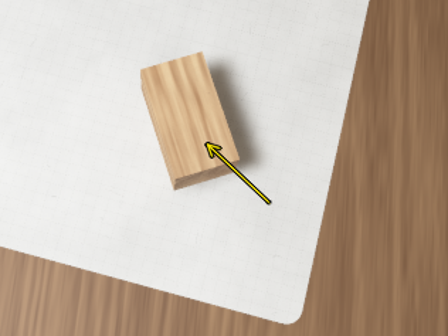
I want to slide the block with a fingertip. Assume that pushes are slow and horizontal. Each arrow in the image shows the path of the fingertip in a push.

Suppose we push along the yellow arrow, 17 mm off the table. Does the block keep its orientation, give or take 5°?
Yes.
